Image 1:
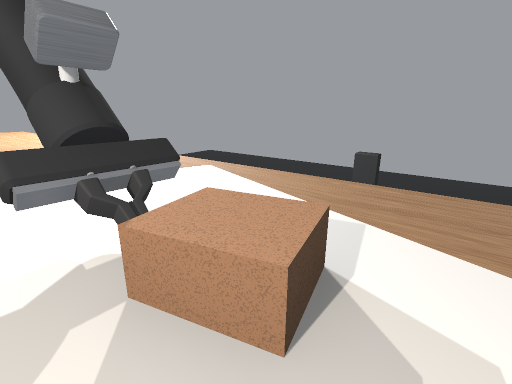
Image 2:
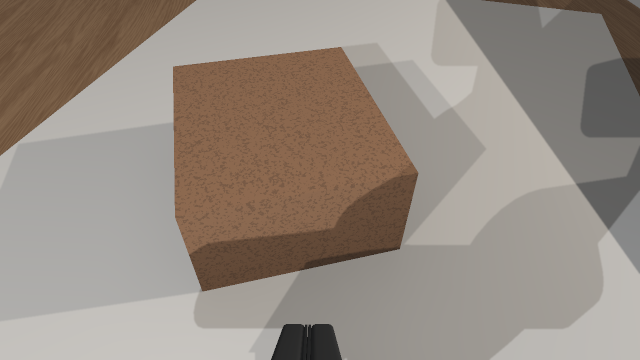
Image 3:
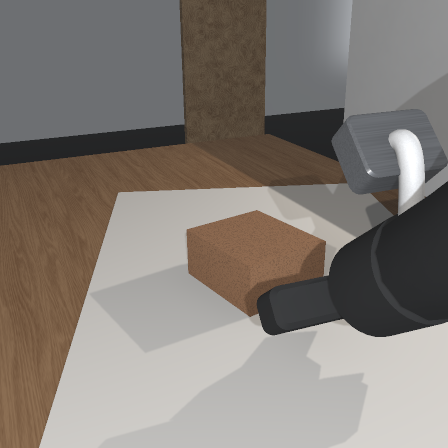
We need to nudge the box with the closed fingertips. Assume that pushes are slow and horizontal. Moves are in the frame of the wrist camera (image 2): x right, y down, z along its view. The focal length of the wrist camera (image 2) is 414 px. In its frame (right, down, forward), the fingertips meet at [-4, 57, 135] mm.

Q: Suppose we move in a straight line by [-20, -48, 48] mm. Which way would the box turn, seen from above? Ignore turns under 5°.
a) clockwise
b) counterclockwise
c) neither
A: a
